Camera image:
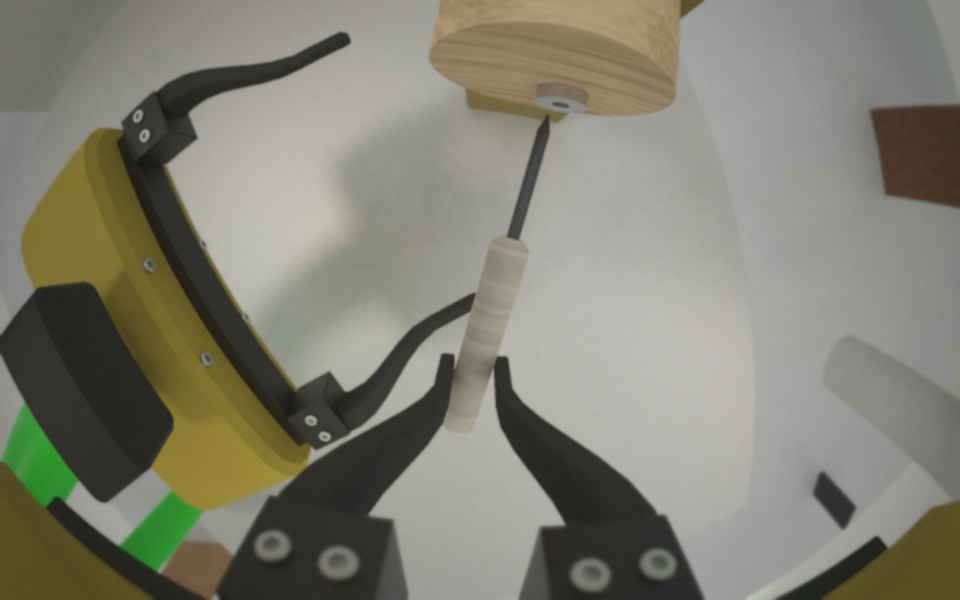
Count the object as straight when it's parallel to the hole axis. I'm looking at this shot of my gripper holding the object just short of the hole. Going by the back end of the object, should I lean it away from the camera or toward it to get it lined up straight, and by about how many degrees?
Away from the camera, 2°

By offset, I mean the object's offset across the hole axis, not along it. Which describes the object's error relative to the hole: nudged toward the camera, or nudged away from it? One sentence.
It's nudged toward the camera.

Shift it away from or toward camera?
Away

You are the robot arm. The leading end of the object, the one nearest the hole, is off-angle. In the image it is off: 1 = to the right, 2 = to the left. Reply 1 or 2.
1

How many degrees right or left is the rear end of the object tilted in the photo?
7° left.

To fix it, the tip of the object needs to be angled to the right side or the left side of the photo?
It needs to be angled to the left side.

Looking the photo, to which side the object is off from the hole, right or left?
Left
